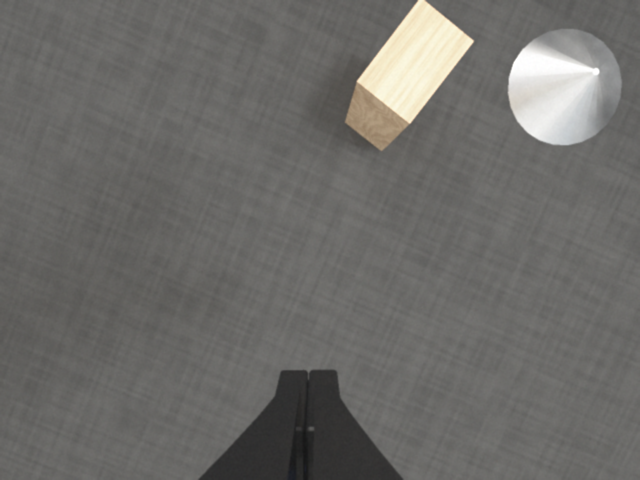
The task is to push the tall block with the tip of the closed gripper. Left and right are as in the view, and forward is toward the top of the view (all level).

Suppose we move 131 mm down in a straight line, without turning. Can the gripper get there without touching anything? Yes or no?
Yes
